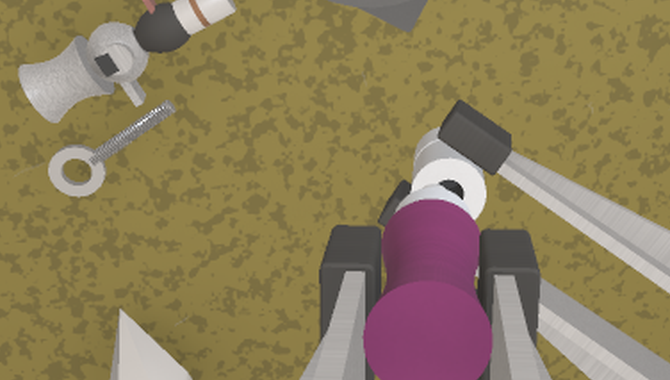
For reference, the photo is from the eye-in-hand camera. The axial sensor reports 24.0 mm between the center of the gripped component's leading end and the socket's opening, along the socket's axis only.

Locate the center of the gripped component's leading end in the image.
[433, 199]

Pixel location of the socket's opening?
[448, 194]

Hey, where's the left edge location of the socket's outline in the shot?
[433, 194]

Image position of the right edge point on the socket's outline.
[464, 194]

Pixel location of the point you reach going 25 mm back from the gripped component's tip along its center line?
[432, 237]

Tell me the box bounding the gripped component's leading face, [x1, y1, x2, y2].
[417, 183, 450, 215]

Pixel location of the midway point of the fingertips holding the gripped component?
[429, 282]

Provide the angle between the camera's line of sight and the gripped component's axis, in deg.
18°

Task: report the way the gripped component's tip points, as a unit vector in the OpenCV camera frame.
[0.03, -0.27, 0.96]

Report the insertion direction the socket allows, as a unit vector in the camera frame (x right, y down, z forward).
[0.03, -0.27, 0.96]

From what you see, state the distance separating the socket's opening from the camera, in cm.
23.2 cm

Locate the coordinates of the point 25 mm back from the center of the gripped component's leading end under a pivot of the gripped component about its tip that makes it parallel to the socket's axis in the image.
[433, 238]

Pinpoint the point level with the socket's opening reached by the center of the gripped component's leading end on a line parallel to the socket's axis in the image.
[434, 169]

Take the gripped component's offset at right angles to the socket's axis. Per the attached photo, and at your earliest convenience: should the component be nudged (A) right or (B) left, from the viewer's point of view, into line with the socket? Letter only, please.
A

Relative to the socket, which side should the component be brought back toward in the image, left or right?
Right

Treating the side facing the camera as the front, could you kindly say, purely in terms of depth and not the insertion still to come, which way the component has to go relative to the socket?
Toward the back

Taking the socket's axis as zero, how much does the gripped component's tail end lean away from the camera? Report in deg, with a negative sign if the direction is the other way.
0

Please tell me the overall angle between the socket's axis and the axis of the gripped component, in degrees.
1°
